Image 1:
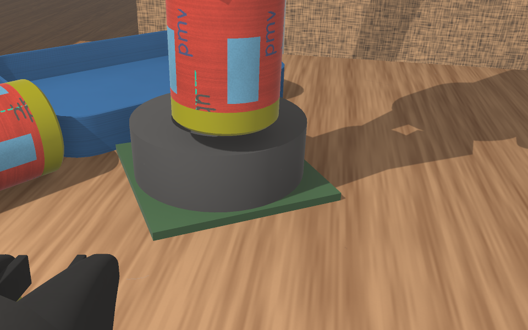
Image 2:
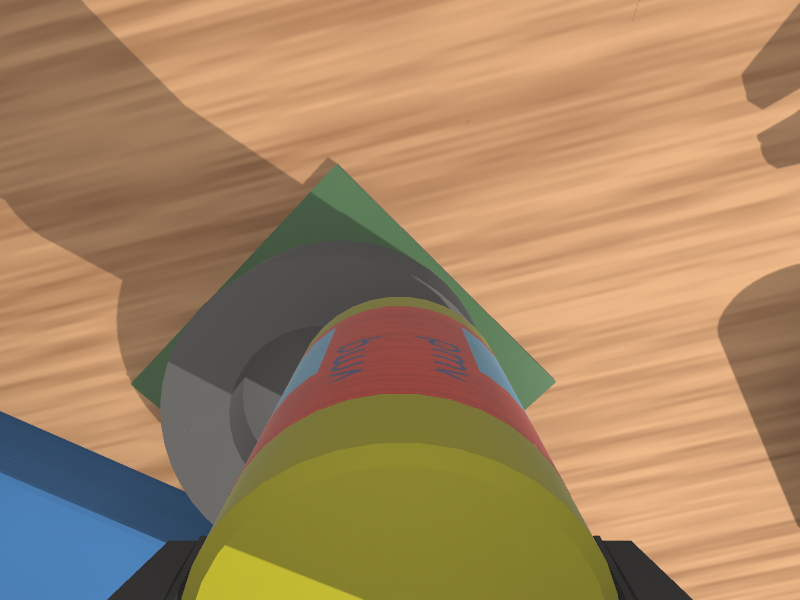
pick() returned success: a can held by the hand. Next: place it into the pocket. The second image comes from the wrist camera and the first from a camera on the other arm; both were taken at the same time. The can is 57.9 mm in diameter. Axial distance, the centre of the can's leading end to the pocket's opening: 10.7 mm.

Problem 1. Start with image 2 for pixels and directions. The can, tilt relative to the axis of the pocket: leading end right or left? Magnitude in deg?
left, 0.1°
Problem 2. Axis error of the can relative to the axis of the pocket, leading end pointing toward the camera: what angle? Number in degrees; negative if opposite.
-0.5
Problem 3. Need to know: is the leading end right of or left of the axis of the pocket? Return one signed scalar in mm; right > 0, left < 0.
19.5
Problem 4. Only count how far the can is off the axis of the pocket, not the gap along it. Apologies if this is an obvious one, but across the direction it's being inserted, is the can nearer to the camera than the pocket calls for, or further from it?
nearer
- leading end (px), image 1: (225, 115)
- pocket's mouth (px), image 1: (222, 116)
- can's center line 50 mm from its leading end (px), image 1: (225, 21)
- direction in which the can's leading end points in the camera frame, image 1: [-0.03, 0.88, 0.48]
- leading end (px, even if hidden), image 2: (399, 395)
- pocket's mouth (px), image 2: (327, 420)
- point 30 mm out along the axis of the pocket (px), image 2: (312, 471)
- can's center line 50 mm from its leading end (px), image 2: (399, 494)
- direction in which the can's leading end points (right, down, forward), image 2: [0.00, -0.22, 0.98]
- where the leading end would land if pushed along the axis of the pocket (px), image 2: (399, 381)
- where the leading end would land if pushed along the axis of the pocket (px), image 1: (225, 133)
